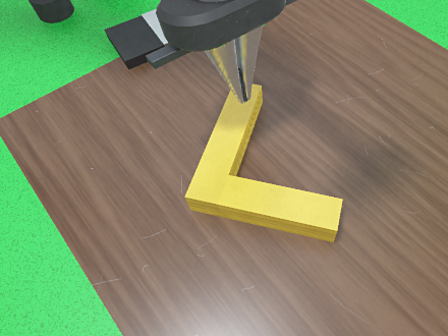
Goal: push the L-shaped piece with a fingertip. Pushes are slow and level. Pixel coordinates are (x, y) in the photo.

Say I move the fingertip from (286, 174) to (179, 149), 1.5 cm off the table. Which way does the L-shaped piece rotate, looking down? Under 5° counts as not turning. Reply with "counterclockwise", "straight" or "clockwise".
straight
